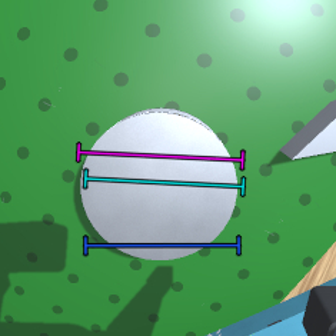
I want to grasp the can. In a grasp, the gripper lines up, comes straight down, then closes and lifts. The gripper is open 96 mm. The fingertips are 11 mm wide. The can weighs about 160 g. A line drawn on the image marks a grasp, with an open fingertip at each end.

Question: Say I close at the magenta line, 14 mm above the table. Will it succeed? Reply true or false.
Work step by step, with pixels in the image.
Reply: Open fingertips: (78, 152) and (242, 160)
Way in: clear.
The fingers overlap it by 21 mm from their tips.
Width at the pads: 81 mm
Once gripped, the pads press on it about 15° from head-on.
Weight: about 160 g
Center of mass: (159, 182), 17 mm horizontally from the middle of where it's gripped
The pads can hold that.
Answer: true
